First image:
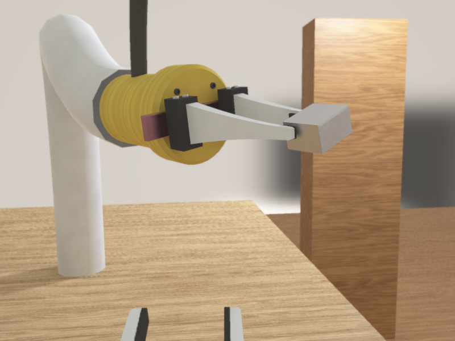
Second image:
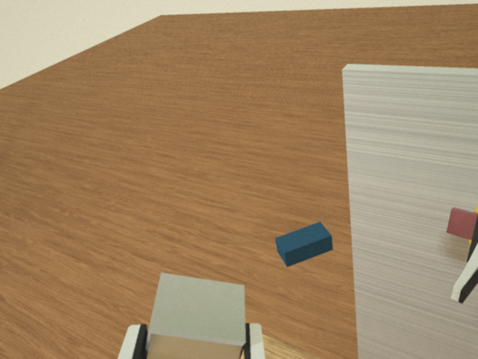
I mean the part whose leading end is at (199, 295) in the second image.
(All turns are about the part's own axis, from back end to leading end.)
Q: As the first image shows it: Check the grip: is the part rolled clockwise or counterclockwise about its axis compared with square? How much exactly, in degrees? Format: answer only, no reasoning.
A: Counterclockwise, 12 degrees

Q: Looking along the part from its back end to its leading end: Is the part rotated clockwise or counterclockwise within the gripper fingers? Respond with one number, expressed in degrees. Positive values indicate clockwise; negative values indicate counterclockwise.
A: +12

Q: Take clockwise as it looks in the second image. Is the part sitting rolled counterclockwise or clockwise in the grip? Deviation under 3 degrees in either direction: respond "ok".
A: Clockwise

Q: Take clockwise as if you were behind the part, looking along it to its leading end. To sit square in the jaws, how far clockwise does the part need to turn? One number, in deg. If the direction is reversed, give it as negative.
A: -12
